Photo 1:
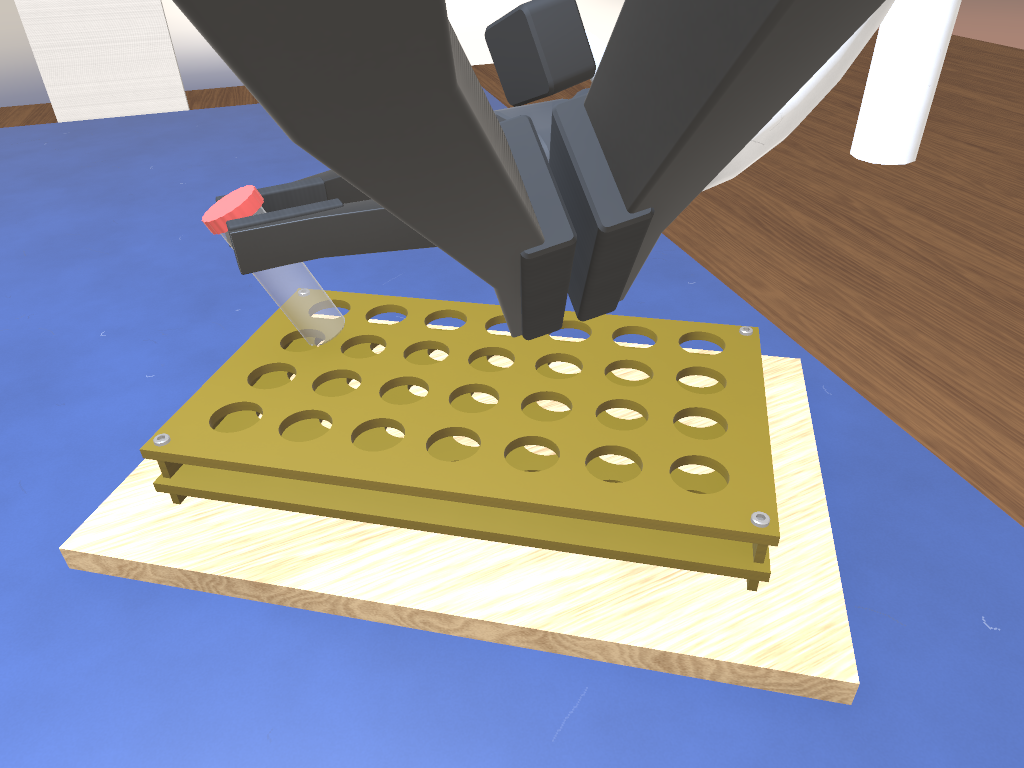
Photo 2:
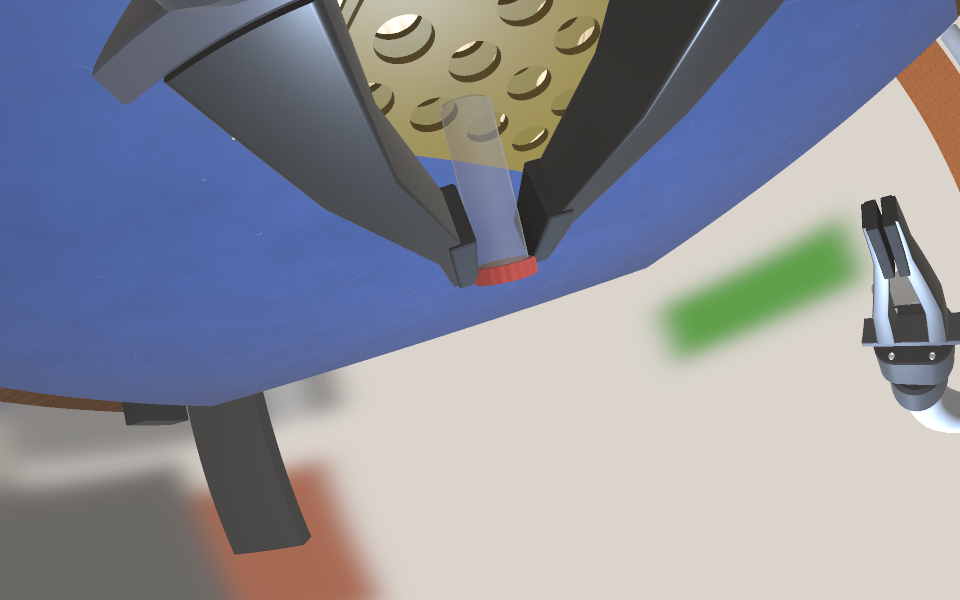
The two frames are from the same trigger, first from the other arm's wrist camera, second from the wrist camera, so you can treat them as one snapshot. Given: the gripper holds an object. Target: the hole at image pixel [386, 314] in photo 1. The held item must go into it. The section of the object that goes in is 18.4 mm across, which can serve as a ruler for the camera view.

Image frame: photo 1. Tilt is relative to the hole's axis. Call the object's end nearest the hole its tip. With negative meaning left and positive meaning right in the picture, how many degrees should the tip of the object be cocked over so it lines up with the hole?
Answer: -24°
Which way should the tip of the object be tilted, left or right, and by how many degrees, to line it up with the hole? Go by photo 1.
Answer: Left, 24 degrees
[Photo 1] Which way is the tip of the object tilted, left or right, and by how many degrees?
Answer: Right, 24 degrees
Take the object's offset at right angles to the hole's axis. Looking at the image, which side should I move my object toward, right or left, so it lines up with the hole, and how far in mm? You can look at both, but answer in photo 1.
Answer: Right, 26 mm
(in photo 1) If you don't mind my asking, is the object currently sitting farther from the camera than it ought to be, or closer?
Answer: closer
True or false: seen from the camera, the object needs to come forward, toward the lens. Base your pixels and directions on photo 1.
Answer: False
